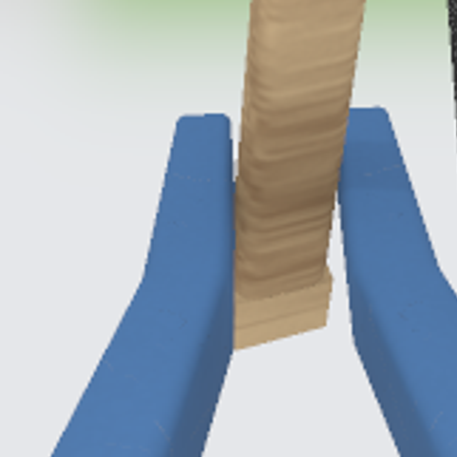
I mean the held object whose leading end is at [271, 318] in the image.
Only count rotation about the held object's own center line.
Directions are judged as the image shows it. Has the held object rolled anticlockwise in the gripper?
yes
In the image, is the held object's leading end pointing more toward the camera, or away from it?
away
